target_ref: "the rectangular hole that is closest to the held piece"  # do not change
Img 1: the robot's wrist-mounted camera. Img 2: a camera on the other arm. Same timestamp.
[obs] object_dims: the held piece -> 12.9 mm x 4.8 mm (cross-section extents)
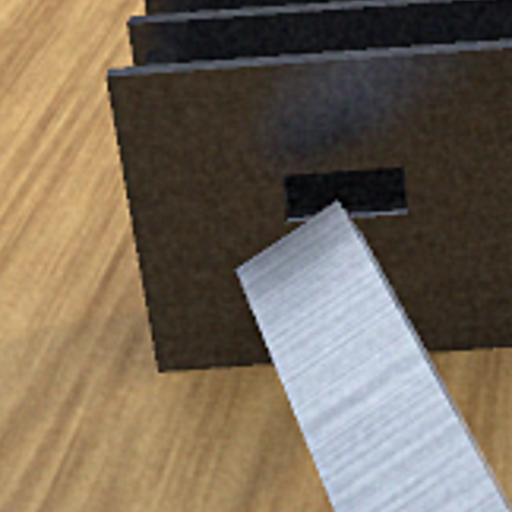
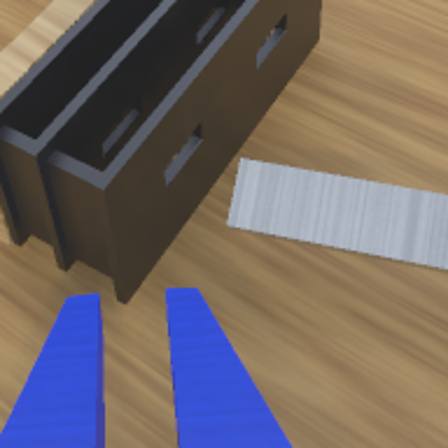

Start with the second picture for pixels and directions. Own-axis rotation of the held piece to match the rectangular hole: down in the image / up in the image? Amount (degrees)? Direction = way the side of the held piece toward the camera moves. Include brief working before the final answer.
Across its tip, its midline runs from [228, 227] to [241, 160]
Matched to the rectangular hole, that would run from [227, 221] to [242, 167]
So it's rolled about 25° down in the image
So: up, 25°
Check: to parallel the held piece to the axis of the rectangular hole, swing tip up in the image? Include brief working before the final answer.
Tip at [235, 193]
30 mm back along its center line: [400, 225]
If it were straight, that would be at [387, 264]
The difference has a component of 41.1 px up in the image
At about 5.7 px/mm, that's 41.1 / 5.7 = 7.2 mm
Its tail end leans asin(7.2 / 30) = 14° that way, so its tip points down in the image
So: yes
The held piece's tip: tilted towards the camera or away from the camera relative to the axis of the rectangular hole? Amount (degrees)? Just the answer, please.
towards, 9°
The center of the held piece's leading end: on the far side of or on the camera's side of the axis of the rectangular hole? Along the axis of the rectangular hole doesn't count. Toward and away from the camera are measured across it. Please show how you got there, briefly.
The second picture: tip at [235, 193], rectangular hole at [184, 153]
The first picture: tip at [299, 251], rectangular hole at [344, 194]
Let g be the gap along the axis, d the offset away from the second picture's camera, and s the offset downward in the second picture
s ≈ 3.0 mm
In the second picture it looks 11.7 mm out along the axis: 0.93 g + 0.37 d = 11.7
In the first picture it looks -4.1 mm across the axis (right is positive): 0.7 d - 0.72 s = -4.1
Solving: g = 13.7 mm, d = -2.8 mm
So: camera's side
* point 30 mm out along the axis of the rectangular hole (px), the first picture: [329, 337]
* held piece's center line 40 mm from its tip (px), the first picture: [399, 459]
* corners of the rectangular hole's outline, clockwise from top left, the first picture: [282, 177], [401, 168], [406, 211], [287, 219]
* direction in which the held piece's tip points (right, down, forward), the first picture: [-0.32, -0.40, 0.86]
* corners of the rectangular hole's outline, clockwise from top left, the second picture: [201, 122], [202, 139], [166, 185], [164, 168]
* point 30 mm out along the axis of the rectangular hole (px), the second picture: [324, 217]
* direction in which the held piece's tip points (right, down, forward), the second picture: [-0.95, -0.15, 0.27]
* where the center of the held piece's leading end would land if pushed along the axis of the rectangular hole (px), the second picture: [173, 165]
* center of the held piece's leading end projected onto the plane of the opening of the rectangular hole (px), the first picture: [307, 190]
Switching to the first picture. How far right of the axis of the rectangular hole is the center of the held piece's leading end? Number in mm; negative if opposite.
-4.1
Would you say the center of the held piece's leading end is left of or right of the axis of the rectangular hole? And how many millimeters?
left, 4.1 mm
